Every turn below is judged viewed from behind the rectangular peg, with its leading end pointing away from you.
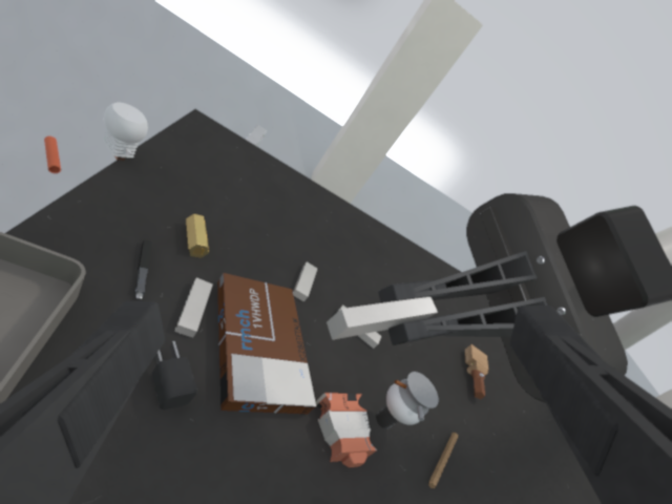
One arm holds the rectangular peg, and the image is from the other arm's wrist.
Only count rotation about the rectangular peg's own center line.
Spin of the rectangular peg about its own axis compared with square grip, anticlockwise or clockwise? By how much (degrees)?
Clockwise, 10°
